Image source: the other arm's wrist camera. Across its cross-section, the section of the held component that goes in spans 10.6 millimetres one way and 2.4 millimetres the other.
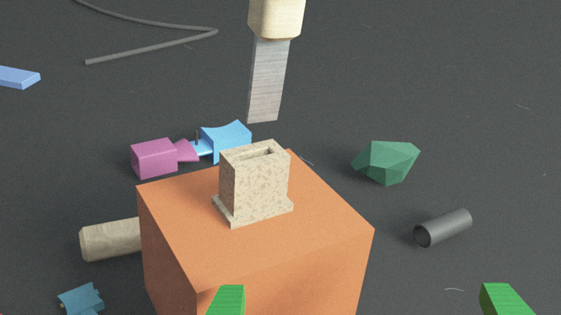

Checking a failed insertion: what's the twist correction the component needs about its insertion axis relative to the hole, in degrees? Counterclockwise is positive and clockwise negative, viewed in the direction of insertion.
6.4°

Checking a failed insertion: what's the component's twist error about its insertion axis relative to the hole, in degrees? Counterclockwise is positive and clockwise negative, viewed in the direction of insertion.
-6.4°

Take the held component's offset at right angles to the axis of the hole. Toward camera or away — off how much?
4.2 mm away from the camera.

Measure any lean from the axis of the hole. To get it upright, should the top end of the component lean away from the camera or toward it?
away

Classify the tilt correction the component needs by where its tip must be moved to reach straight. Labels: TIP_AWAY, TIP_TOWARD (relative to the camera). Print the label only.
TIP_TOWARD

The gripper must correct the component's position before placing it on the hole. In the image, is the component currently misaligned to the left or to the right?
To the right

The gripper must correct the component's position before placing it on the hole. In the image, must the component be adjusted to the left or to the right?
To the left

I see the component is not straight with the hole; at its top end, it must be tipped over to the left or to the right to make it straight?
It must be tipped to the left.

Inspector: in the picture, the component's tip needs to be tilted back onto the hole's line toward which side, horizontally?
Right

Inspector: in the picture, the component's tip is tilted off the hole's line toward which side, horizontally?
Left
